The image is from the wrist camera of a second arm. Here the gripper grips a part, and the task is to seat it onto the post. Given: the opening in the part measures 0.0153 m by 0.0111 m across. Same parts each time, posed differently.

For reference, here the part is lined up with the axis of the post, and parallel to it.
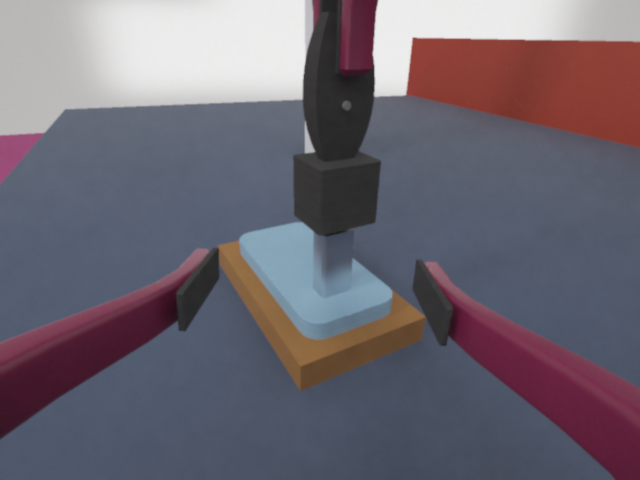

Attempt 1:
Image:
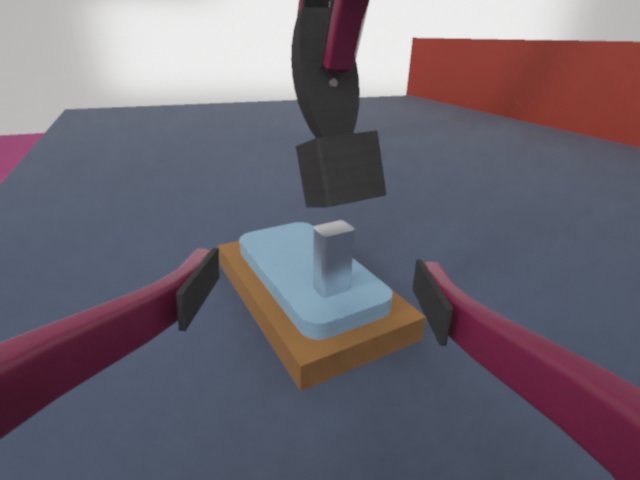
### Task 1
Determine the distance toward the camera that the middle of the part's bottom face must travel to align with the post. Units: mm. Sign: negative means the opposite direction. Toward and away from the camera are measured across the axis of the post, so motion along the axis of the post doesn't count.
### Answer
2.7

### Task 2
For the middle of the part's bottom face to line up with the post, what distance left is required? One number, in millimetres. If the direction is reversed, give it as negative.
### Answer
4.2

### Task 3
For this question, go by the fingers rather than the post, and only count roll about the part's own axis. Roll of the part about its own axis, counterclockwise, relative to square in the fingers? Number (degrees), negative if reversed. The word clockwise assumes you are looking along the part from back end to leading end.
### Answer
1.2
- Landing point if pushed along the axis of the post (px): [344, 225]

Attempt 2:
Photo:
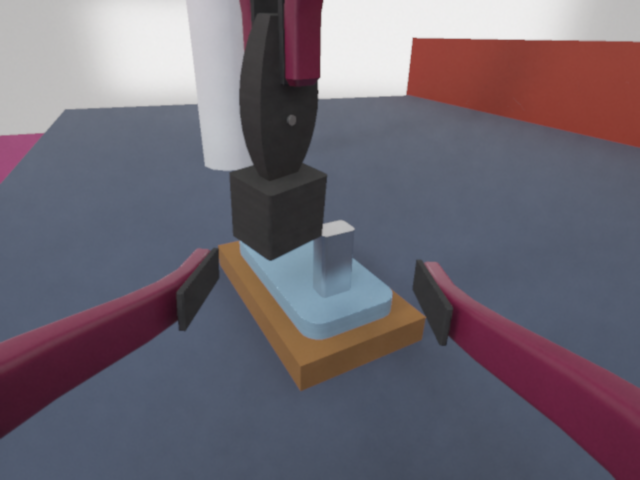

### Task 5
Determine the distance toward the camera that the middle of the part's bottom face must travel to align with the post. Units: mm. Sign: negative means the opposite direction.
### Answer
-12.7

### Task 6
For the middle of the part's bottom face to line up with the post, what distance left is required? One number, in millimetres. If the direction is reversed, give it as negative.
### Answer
-21.7

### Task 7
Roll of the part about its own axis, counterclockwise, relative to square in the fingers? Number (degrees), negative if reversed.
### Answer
-0.1
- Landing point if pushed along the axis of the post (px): [278, 242]

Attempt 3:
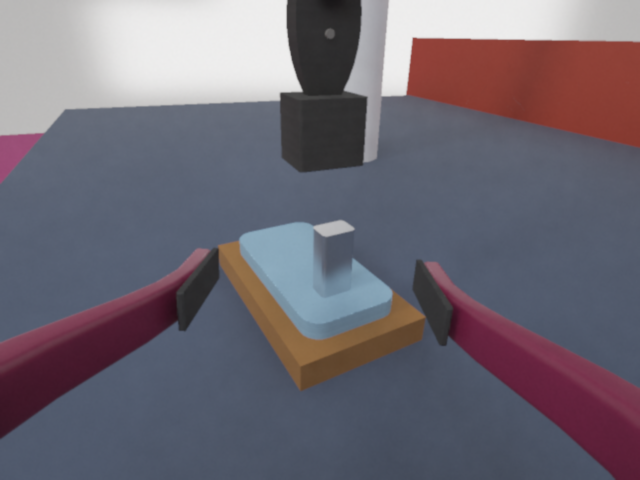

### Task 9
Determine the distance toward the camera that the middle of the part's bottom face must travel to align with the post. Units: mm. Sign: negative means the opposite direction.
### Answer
6.0

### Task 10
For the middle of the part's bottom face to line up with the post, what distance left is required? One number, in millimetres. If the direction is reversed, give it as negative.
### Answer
-5.7
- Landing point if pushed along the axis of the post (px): [320, 221]

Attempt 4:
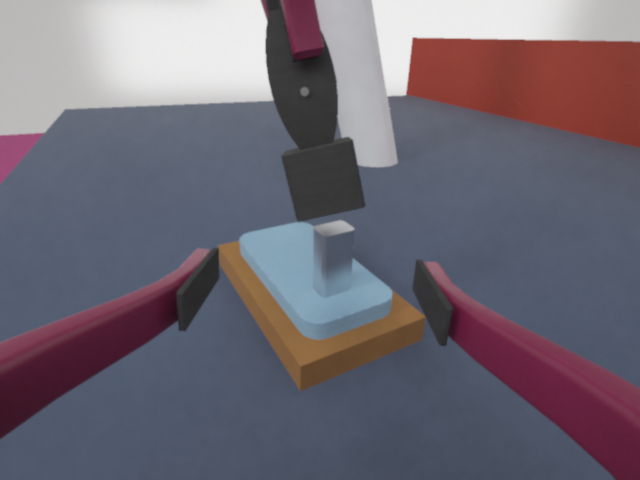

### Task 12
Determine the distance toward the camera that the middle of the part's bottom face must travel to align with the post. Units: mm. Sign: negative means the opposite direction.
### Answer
0.8

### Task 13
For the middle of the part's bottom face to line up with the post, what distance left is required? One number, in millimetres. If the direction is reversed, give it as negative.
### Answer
-1.7

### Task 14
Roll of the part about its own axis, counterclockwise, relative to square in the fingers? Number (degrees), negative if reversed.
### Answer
-19.9
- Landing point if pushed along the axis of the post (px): [329, 227]

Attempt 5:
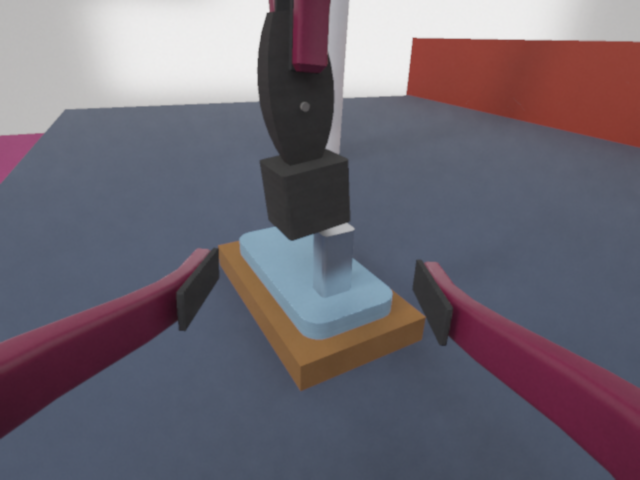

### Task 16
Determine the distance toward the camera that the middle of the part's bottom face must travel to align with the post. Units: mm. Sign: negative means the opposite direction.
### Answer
-3.2

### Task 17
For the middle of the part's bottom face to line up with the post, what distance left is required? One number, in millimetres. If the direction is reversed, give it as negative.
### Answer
-10.2

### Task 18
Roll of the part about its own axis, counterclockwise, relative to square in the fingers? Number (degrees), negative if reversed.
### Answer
-0.9
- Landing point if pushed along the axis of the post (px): [308, 231]

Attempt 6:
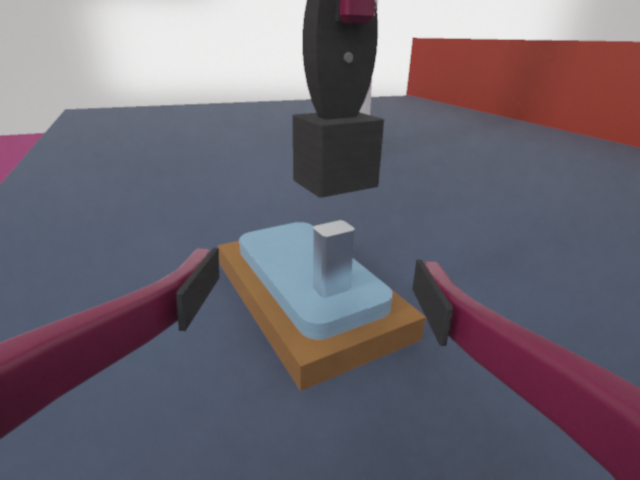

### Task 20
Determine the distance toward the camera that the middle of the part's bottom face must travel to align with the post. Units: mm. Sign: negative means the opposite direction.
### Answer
0.1

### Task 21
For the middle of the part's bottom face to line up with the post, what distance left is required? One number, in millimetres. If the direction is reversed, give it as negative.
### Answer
-0.1
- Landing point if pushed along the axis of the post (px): [333, 227]

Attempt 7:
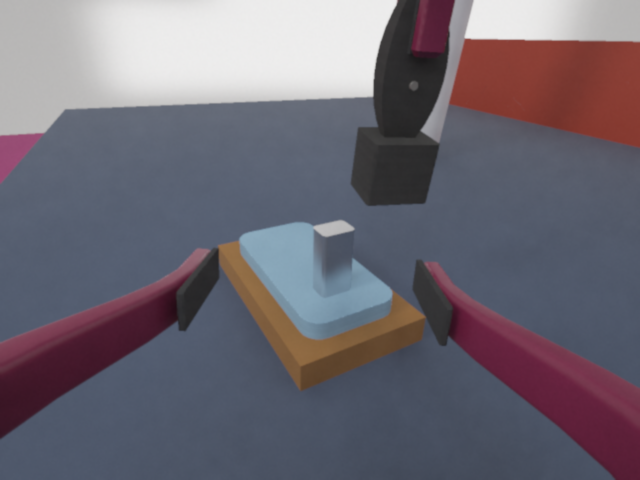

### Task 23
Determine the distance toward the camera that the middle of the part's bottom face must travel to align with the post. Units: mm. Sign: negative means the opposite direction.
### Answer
15.3

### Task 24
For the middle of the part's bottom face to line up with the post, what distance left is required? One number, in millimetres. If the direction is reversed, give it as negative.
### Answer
20.9

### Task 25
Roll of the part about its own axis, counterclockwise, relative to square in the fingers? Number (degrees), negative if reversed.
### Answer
0.0
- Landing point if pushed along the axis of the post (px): [384, 216]
